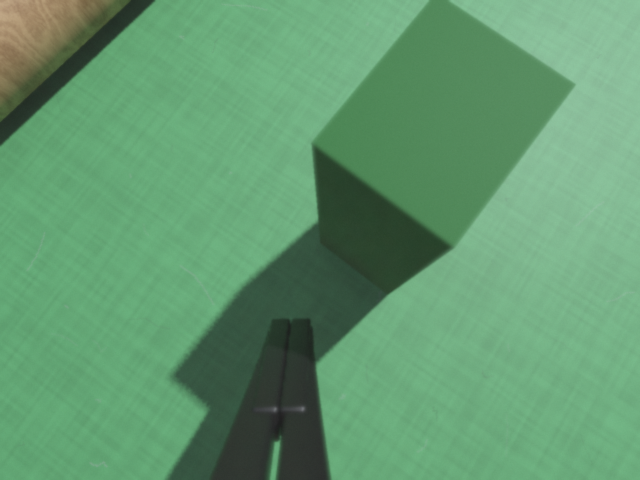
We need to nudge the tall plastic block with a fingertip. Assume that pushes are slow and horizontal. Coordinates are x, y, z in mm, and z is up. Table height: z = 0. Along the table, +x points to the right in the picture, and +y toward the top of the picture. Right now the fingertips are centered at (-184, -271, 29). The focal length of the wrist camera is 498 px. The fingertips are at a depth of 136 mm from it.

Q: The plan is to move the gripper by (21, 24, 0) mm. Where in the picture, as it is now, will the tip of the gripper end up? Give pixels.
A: (367, 245)

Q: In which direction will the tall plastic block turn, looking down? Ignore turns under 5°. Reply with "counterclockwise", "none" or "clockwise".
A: none

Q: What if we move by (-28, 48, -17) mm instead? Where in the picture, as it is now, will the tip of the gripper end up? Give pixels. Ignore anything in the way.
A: (211, 181)

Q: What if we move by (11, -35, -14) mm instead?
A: (332, 455)

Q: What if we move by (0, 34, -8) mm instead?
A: (294, 219)

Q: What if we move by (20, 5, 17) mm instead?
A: (371, 307)

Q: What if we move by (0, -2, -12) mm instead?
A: (294, 337)
